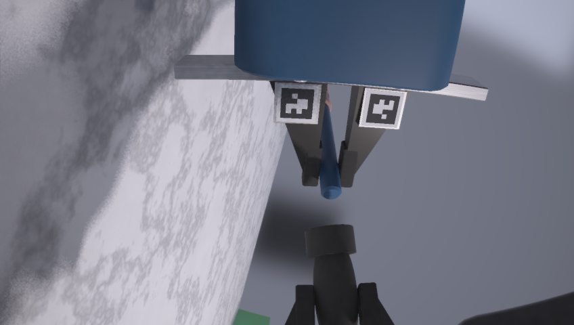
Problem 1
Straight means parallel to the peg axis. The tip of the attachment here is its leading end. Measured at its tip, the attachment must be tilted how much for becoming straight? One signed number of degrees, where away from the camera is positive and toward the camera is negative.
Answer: +22°
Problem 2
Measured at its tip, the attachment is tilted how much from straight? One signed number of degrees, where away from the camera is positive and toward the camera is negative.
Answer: -22°
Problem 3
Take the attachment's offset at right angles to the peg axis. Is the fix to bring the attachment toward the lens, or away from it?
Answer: Toward the lens, 4.6 mm.
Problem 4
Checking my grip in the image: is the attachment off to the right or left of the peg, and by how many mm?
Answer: Left, 2.4 mm
